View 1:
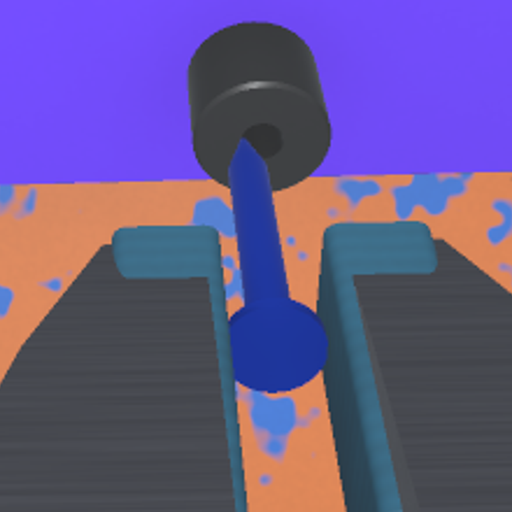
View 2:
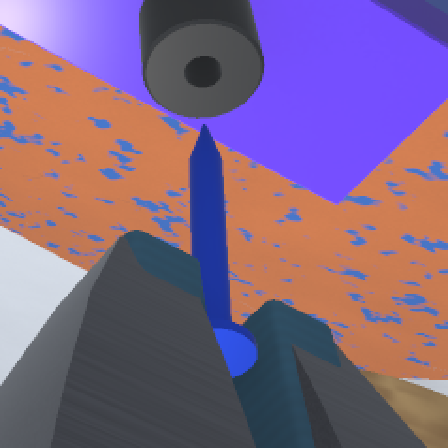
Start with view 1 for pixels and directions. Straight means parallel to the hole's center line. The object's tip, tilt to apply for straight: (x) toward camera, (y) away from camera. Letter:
x

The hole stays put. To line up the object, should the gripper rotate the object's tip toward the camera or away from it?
Rotate the tip 6° toward the camera.

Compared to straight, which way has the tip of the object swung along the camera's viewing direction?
Away from the camera

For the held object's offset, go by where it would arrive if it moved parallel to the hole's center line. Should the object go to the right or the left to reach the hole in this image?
The right

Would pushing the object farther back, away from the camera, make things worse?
No
